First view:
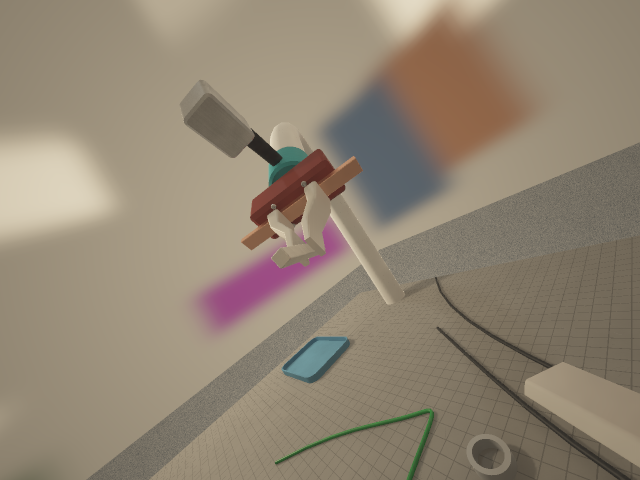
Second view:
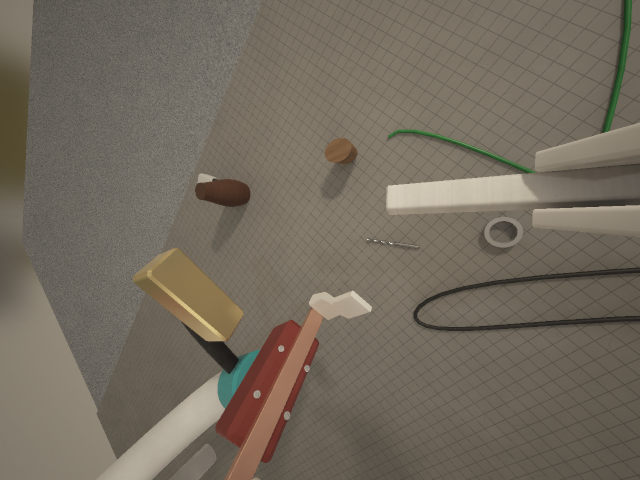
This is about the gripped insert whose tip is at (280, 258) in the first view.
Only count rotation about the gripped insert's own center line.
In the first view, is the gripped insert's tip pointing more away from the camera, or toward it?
Toward

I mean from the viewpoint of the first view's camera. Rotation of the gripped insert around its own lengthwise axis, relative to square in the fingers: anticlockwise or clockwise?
Anticlockwise

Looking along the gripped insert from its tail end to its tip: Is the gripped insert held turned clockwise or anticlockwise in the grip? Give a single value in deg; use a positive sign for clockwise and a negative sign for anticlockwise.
13

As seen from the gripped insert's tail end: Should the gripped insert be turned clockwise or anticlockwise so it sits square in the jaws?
Anticlockwise

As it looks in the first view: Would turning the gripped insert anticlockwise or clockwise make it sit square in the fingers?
Clockwise
